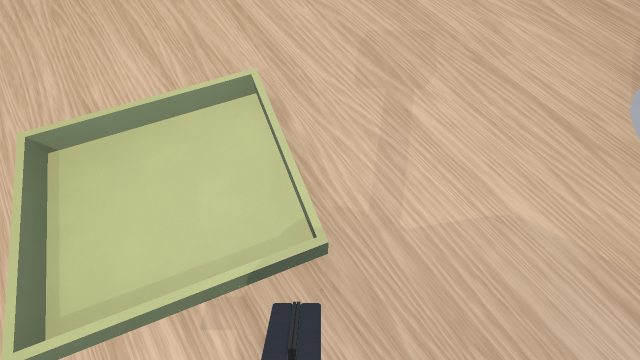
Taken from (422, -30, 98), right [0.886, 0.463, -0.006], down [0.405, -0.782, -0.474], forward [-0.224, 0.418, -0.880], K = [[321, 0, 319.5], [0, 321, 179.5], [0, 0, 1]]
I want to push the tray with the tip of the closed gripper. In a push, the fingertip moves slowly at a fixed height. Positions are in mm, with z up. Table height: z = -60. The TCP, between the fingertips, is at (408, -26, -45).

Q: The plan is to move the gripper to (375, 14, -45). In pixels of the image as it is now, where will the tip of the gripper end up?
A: (278, 211)

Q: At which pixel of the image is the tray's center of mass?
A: (170, 194)

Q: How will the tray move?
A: It slides, and turns counterclockwise by about 15° (seen from above).
